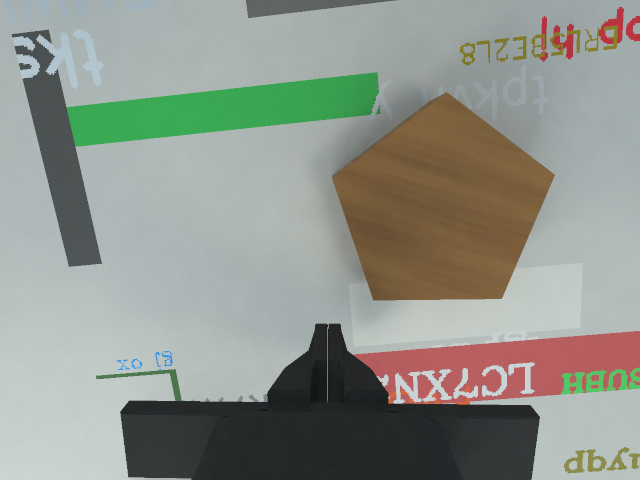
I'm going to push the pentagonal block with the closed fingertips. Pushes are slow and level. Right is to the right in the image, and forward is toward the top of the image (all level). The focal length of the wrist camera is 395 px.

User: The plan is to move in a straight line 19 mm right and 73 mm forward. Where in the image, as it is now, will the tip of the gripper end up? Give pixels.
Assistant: (379, 168)

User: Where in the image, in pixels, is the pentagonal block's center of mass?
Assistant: (433, 208)

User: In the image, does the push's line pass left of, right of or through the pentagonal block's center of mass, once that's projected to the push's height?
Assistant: Left of it

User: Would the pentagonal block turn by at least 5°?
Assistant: Yes.

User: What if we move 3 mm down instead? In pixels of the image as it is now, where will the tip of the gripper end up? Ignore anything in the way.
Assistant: (327, 349)

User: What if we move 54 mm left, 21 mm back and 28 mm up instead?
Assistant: (173, 446)

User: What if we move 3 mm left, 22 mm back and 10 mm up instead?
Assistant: (319, 416)
